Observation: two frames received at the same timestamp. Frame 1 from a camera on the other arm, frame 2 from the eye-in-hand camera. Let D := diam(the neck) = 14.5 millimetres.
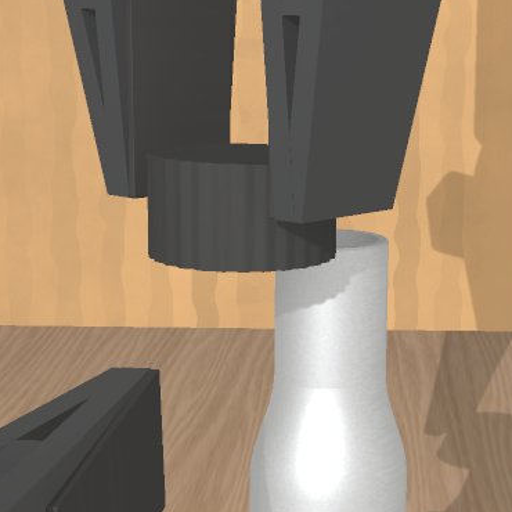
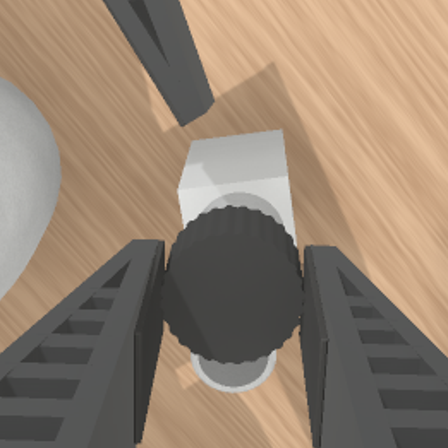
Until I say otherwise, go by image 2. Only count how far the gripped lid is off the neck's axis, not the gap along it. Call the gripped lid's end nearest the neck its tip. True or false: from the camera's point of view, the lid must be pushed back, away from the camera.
True
